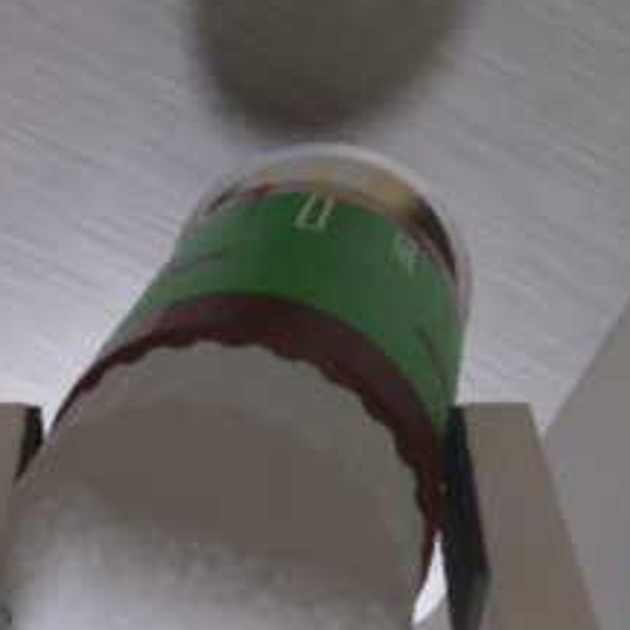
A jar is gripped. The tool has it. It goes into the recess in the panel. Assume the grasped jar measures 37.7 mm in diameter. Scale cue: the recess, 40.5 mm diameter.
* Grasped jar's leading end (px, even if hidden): (312, 320)
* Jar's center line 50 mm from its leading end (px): (228, 521)
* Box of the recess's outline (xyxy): [181, 157, 457, 418]
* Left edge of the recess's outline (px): (183, 311)
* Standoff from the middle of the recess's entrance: 28.9 mm
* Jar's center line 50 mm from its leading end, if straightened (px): (337, 515)
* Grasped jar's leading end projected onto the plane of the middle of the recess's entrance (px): (302, 249)

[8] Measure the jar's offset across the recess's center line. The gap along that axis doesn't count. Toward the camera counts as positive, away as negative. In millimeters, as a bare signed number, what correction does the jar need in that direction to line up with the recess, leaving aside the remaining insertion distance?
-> -6.7

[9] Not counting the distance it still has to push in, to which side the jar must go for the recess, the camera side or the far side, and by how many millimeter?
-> To the far side, 6.7 mm.

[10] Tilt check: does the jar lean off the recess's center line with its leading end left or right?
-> Right

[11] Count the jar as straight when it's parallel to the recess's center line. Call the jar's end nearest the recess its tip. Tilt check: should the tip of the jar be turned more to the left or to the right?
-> left
